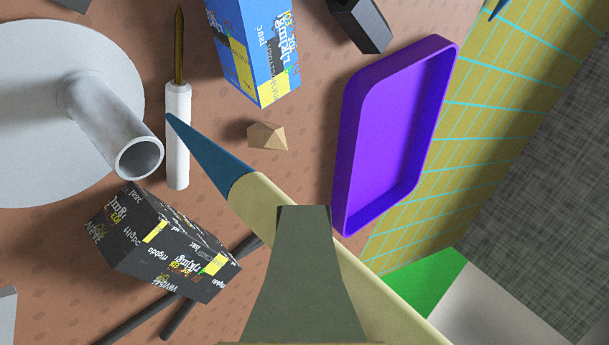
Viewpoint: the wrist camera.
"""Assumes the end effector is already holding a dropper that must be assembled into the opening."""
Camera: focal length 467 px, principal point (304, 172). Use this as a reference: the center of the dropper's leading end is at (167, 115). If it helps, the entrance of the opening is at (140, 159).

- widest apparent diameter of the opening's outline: 45 px
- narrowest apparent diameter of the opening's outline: 32 px
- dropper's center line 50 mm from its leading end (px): (262, 205)
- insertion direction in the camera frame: [-0.65, -0.57, 0.51]
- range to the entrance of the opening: 16.5 cm
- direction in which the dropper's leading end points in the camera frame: [-0.66, -0.55, 0.52]
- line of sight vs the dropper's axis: 42 degrees
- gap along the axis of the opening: 1.6 mm
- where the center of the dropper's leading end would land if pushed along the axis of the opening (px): (165, 113)
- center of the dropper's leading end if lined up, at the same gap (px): (142, 162)
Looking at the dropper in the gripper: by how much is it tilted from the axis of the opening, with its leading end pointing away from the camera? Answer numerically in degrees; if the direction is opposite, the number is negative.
+1
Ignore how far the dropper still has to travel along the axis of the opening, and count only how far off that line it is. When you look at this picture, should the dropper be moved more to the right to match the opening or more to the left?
left
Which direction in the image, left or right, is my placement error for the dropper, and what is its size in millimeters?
Right, 16.2 mm
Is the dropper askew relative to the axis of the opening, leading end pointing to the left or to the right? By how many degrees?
left, 1 degree
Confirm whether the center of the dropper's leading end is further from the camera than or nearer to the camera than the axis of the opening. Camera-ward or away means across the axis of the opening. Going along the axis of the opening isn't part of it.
nearer
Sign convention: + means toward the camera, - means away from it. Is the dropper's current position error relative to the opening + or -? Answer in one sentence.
The error is +.
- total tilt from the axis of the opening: 1 degree
